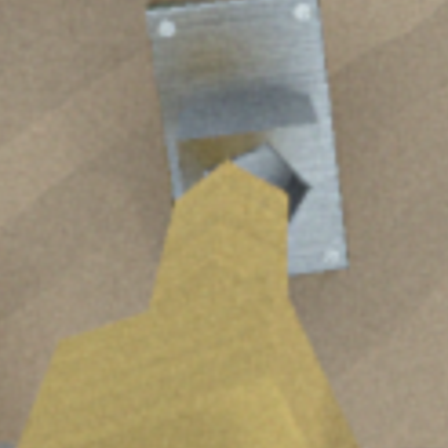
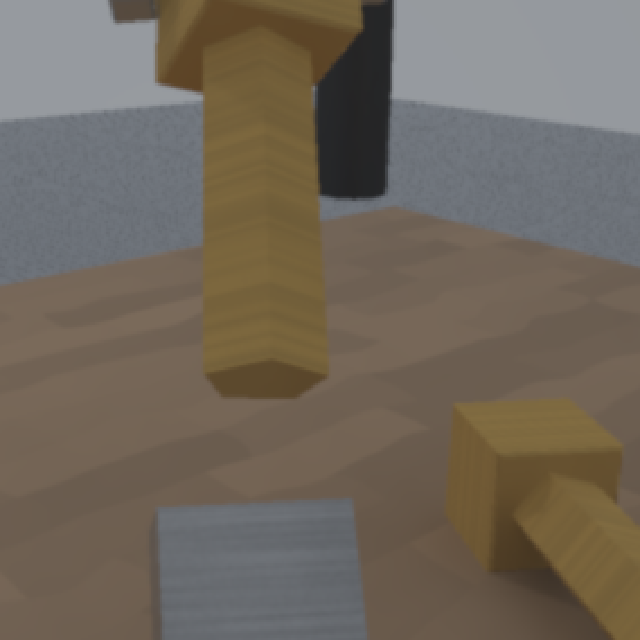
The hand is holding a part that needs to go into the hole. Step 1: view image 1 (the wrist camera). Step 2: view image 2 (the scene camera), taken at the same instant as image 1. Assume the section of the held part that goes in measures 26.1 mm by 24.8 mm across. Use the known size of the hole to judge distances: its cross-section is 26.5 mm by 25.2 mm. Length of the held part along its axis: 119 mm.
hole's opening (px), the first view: (255,197)
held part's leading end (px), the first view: (232,213)
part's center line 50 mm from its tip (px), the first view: (221,309)
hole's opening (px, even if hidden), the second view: (243,516)
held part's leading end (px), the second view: (264,381)
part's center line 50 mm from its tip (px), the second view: (258,174)
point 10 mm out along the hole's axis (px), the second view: (239,467)
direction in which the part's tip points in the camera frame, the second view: [0.00, 0.89, -0.46]
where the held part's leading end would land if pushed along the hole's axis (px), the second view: (275,511)
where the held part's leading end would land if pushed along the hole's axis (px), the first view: (231,182)
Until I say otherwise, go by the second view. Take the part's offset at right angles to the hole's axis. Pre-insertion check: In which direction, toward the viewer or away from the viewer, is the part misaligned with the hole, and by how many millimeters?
Toward the viewer, 3.9 mm
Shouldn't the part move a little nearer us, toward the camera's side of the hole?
No
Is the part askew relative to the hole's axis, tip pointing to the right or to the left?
left
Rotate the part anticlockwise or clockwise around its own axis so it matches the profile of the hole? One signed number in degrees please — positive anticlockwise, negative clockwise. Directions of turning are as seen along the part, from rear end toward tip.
-16
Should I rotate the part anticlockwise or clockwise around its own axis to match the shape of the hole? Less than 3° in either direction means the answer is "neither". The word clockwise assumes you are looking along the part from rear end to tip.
clockwise
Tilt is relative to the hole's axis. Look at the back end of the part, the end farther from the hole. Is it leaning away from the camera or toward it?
Away
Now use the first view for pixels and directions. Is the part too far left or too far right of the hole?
left
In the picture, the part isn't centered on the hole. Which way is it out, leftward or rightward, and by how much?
Leftward, 6.0 mm
